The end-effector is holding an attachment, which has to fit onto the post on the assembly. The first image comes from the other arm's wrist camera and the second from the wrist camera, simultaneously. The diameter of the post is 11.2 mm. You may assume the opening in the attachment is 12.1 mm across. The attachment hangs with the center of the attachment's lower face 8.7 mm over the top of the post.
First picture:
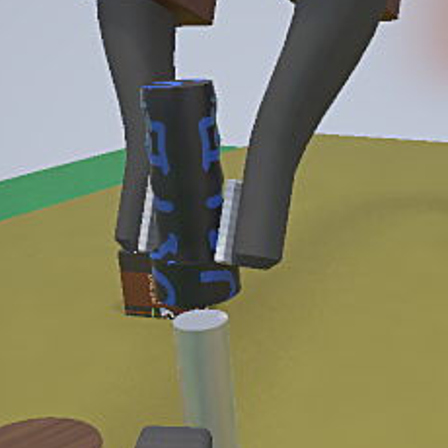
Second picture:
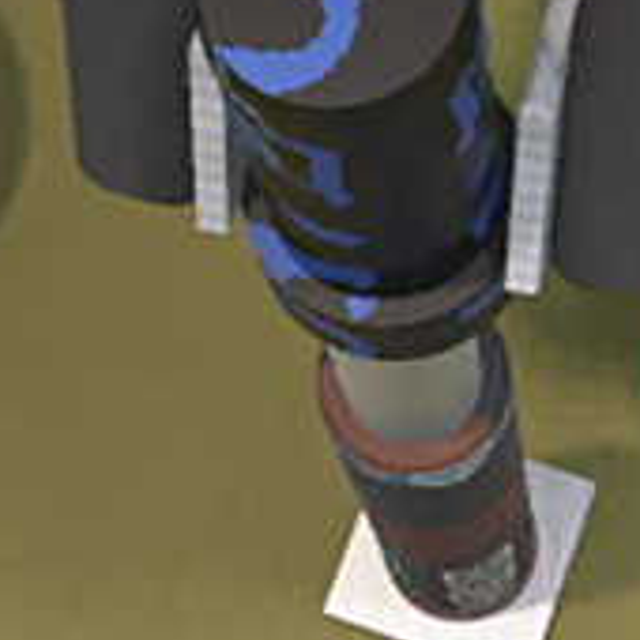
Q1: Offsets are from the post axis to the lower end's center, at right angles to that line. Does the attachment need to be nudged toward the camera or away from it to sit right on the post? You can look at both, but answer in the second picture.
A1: Away from it
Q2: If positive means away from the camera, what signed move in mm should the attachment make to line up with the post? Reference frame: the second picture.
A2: +7.6 mm
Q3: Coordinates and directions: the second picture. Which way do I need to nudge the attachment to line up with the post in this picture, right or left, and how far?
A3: Left, 1.6 mm
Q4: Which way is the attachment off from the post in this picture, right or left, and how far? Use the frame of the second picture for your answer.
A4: Right, 1.6 mm
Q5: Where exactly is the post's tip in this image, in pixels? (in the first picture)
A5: (200, 319)
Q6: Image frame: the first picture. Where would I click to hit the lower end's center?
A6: (198, 292)
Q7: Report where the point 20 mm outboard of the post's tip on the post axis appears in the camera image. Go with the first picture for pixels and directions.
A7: (190, 224)
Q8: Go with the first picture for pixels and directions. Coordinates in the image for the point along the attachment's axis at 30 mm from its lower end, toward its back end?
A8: (182, 135)
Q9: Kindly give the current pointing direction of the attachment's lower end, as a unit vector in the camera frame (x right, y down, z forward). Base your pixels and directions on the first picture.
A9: [0.06, 0.94, 0.33]
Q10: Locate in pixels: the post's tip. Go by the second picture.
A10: (352, 162)
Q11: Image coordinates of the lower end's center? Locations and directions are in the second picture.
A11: (396, 227)
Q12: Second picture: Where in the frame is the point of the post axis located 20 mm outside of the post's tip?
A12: (320, 50)
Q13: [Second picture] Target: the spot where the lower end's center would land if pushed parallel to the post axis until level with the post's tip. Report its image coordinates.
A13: (406, 268)
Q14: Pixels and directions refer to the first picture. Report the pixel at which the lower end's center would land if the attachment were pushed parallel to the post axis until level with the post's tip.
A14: (202, 334)
